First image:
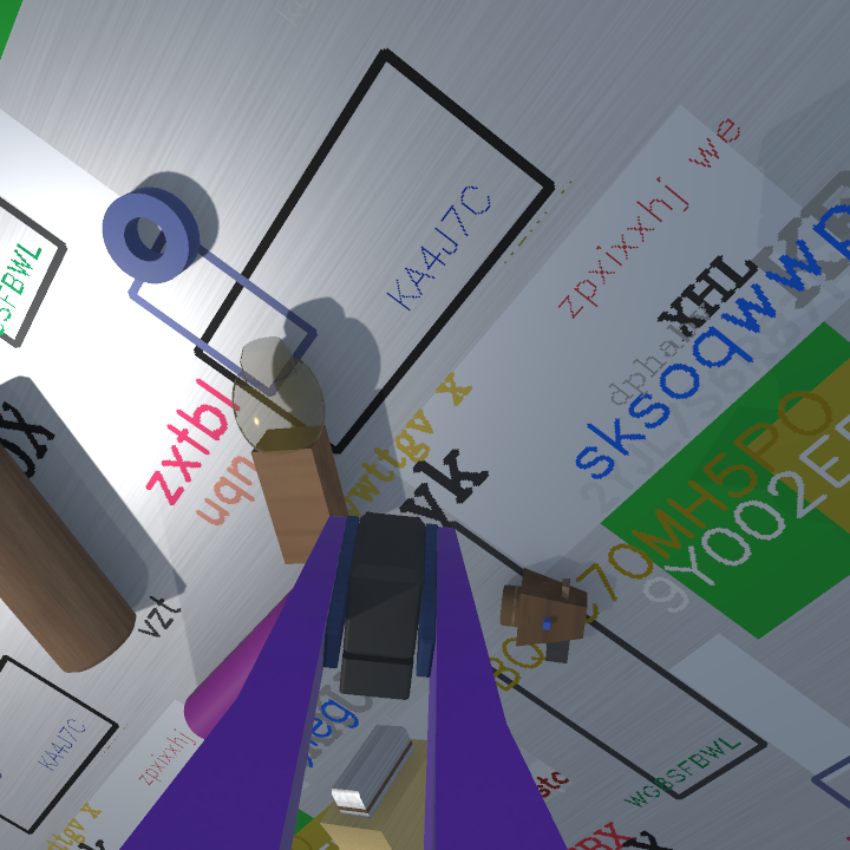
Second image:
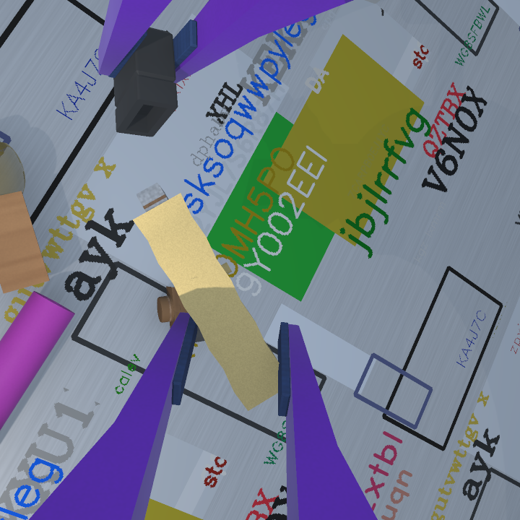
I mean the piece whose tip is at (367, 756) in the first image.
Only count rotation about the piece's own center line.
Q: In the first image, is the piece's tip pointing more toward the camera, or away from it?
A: Toward
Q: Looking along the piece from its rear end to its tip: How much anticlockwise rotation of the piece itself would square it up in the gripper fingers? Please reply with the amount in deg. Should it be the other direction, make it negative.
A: 5
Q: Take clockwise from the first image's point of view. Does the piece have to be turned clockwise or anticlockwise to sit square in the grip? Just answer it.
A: Clockwise
